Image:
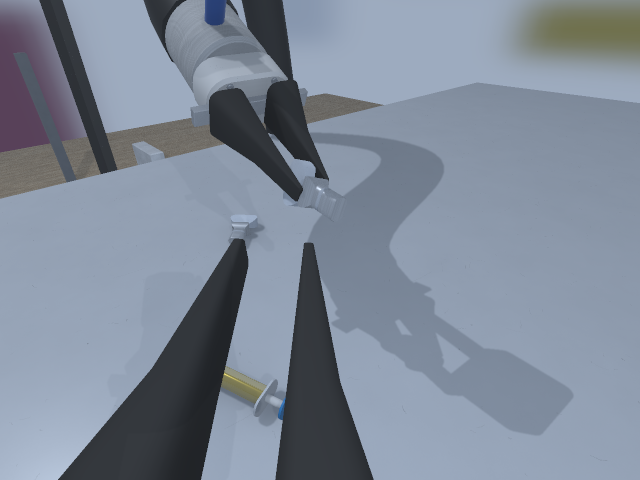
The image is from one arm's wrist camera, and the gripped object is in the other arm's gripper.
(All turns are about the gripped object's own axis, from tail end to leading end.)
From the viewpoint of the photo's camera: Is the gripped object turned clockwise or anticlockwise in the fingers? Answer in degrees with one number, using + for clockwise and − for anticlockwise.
+23

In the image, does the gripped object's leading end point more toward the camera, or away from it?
Toward

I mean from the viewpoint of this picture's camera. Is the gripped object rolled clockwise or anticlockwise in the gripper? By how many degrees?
23° clockwise

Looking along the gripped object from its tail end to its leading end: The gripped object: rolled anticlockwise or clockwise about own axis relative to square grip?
Anticlockwise
